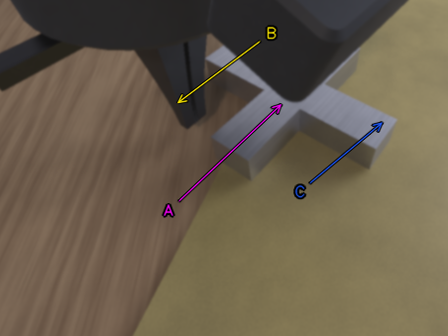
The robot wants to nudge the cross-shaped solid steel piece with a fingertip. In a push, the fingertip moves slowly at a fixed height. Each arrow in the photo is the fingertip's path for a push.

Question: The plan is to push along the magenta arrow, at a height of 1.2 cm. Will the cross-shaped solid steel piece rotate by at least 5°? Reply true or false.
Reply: false
